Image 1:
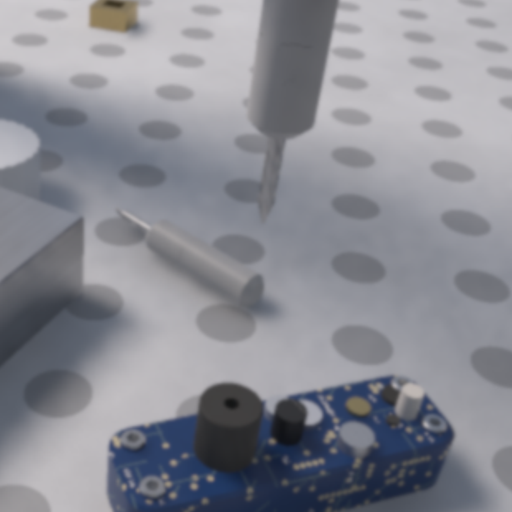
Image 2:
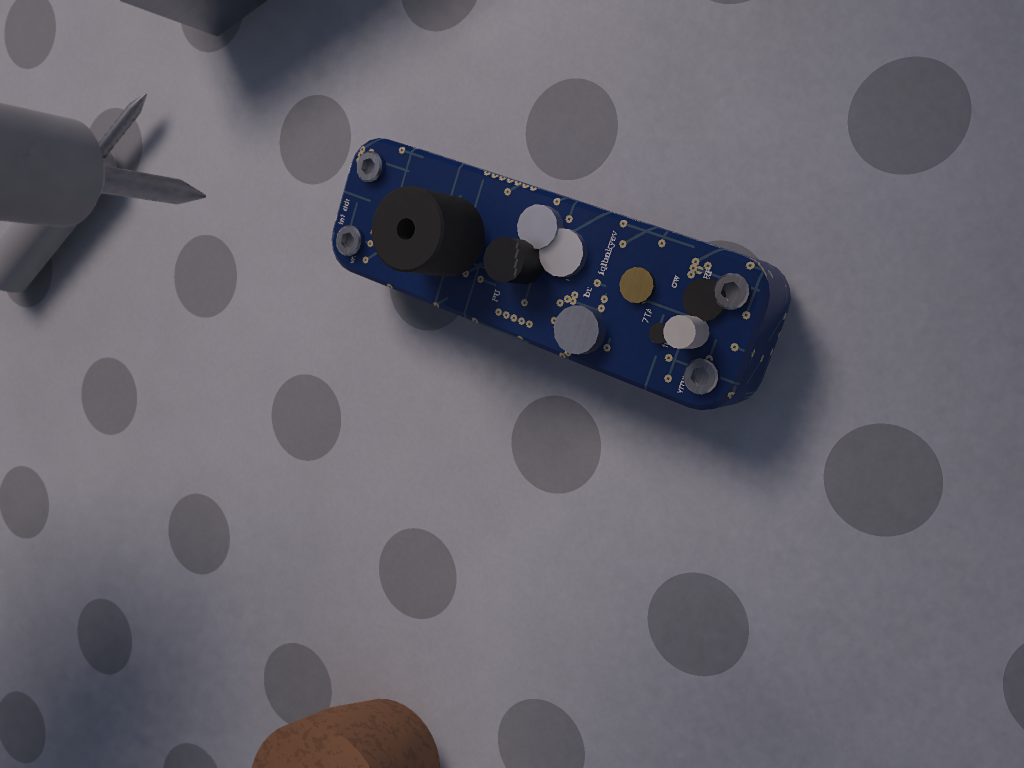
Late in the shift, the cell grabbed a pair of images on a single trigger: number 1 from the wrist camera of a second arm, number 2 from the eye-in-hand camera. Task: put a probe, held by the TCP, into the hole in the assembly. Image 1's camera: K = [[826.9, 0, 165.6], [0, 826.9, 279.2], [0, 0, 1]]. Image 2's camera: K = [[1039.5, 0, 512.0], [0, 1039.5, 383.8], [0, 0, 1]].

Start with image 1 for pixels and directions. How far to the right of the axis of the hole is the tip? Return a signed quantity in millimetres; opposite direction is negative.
0

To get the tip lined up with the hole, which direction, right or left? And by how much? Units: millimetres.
0 mm

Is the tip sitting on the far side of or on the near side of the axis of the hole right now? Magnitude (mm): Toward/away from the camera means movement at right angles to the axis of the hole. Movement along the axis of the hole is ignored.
0 mm
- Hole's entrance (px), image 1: (231, 403)
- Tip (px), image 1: (262, 223)
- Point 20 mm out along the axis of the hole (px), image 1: (243, 330)
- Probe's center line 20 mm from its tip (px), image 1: (280, 120)
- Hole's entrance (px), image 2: (405, 229)
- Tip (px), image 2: (204, 196)
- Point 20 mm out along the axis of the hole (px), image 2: (329, 216)
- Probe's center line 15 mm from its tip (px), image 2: (105, 179)
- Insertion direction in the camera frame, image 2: [0.45, -0.04, 0.89]
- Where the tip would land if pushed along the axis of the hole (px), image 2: (405, 229)
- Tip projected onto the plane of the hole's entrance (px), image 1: (232, 403)

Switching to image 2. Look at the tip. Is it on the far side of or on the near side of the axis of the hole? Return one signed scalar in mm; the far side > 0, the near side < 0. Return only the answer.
0

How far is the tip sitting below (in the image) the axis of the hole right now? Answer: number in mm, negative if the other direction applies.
0

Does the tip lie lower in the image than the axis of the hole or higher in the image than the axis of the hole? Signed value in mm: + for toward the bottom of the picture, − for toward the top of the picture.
0
